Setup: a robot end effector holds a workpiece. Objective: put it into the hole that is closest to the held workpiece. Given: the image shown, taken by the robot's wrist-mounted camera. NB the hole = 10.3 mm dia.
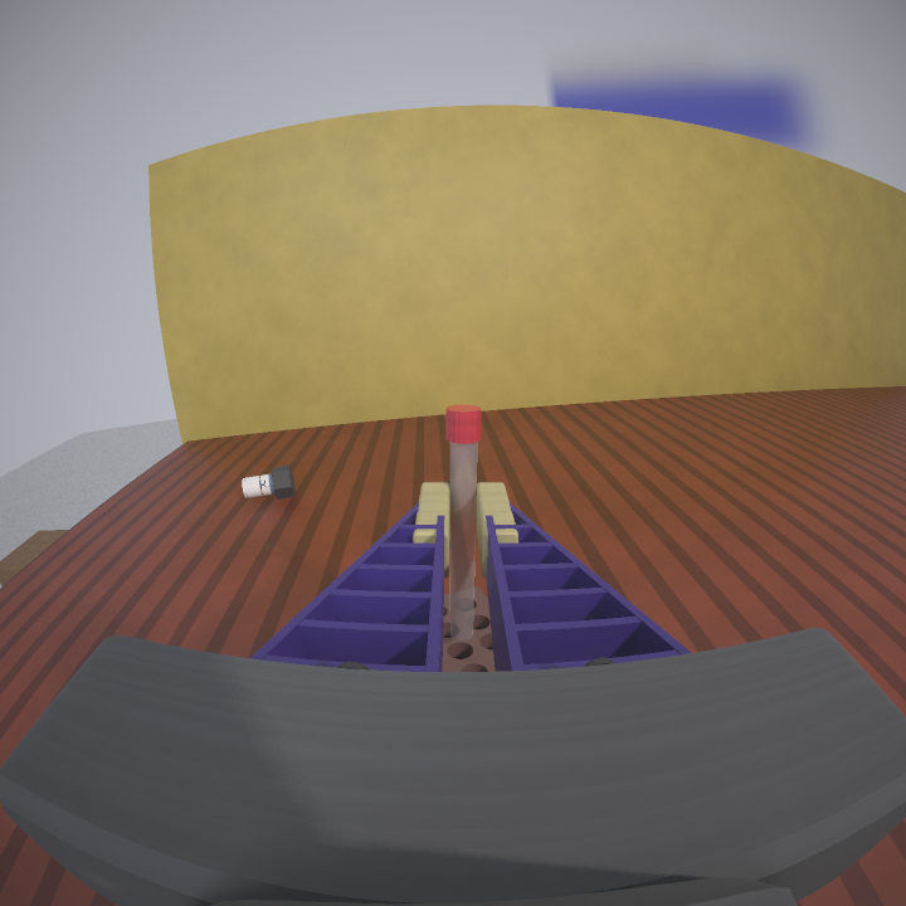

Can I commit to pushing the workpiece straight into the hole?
Yes. It's lined up and straight, so push it straight in.
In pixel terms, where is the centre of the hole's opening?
[460, 650]
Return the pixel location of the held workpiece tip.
[461, 634]
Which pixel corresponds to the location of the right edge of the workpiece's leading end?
[471, 634]
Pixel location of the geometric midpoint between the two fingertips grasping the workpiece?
[462, 501]
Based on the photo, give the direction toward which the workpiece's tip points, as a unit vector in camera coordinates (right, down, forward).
[0.00, 0.95, 0.30]
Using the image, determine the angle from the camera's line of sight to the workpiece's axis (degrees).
50
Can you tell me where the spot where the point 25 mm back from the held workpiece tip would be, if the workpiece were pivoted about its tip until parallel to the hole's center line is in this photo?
[461, 581]
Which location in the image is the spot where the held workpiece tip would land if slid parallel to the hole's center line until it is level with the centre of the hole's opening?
[461, 650]
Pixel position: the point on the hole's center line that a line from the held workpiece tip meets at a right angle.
[460, 634]
